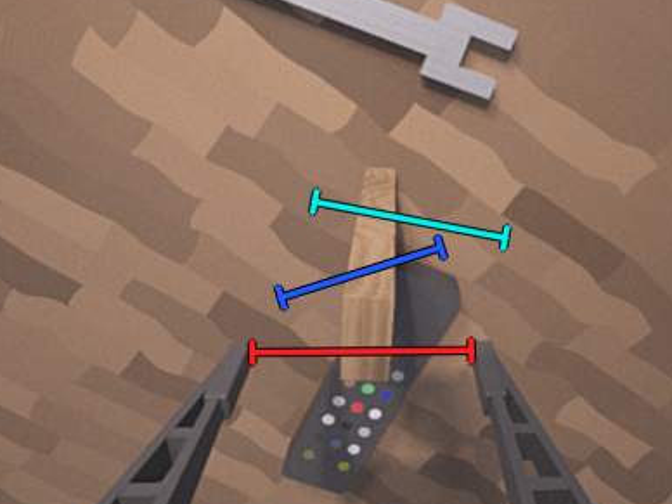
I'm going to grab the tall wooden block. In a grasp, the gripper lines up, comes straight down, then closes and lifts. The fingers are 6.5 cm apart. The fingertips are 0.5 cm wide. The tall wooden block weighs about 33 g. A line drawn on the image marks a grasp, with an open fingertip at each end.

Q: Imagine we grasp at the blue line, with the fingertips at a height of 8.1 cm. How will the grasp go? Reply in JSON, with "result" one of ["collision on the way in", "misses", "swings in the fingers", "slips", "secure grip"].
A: {"result": "secure grip"}
